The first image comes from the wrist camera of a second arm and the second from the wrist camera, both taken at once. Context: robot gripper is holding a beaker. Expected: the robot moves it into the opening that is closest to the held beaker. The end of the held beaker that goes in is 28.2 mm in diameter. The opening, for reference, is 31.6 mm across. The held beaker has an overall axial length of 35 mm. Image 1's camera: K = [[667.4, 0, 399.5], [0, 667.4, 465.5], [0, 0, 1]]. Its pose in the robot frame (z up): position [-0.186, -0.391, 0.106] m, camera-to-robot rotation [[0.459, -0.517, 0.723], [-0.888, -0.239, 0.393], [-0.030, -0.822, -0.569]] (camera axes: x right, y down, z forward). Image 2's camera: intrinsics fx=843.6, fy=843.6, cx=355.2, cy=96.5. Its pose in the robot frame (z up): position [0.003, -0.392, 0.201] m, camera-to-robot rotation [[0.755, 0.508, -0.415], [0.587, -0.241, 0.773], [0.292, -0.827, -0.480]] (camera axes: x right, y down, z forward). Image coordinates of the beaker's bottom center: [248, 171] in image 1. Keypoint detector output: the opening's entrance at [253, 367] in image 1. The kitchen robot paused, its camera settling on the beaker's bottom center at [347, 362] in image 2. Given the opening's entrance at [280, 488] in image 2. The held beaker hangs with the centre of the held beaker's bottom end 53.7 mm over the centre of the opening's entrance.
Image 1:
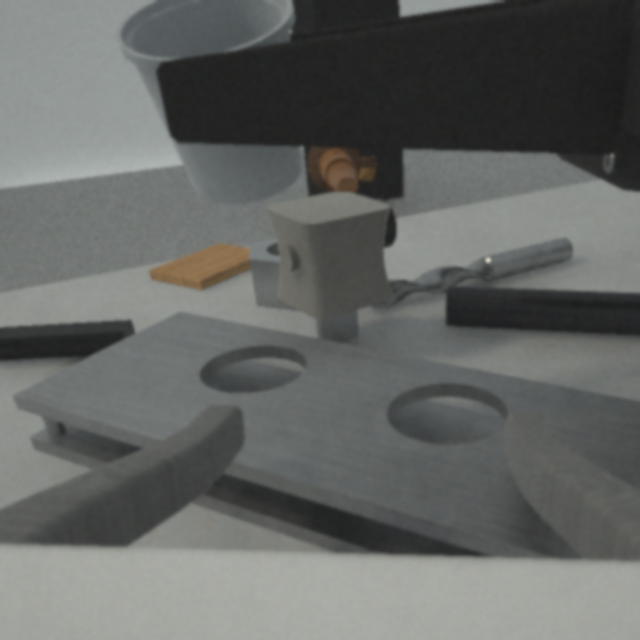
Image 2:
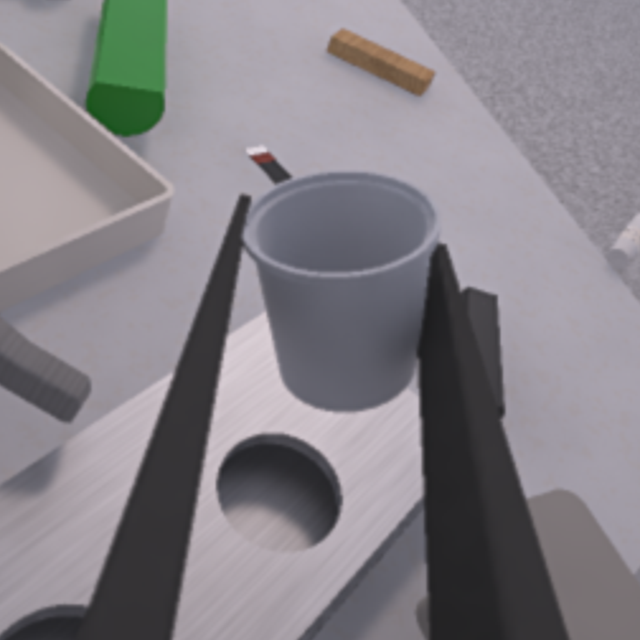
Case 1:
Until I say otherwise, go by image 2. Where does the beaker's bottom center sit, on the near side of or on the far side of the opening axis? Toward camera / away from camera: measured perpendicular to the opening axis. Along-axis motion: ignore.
near side
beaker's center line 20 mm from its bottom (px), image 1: [224, 90]
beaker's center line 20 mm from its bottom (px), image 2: [344, 281]
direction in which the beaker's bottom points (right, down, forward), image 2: [0.03, 0.92, 0.40]
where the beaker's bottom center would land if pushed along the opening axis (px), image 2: [282, 515]
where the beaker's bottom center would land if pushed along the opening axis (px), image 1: [276, 363]

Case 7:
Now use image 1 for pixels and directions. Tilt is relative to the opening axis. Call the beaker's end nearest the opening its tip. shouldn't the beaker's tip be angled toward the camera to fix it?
yes
